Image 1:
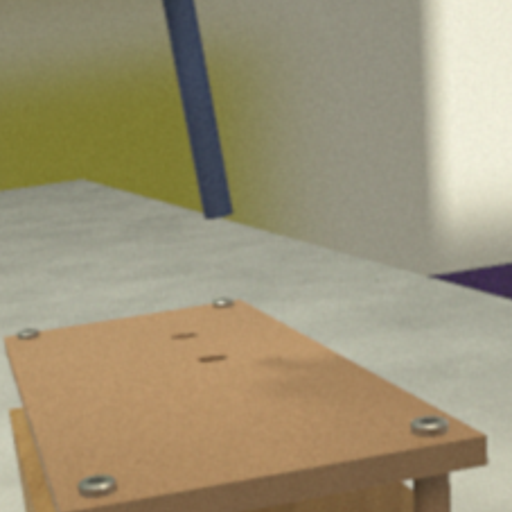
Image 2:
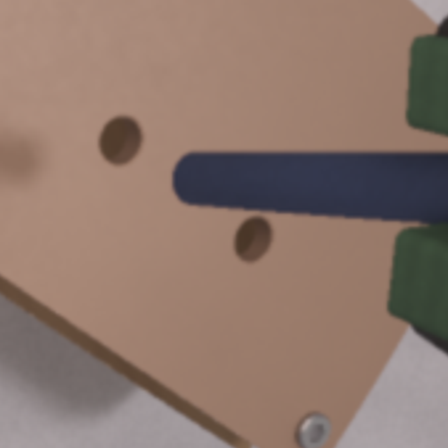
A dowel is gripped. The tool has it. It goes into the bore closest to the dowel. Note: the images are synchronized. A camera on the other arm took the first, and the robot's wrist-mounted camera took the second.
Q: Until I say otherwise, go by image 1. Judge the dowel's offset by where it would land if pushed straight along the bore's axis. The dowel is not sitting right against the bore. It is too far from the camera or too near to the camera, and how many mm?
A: Too near to the camera, by 3.3 mm.

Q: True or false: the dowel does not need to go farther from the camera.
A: False

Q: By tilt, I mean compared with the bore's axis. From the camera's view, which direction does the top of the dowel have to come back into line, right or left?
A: Right

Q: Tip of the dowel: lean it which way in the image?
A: Left

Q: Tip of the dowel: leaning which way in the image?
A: Right

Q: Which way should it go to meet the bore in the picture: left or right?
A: Left

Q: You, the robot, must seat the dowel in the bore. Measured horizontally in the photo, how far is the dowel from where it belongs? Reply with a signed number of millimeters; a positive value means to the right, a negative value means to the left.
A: +3.8 mm

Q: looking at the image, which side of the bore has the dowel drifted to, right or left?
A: right

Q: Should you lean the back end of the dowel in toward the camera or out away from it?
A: away

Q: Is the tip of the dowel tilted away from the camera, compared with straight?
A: Yes
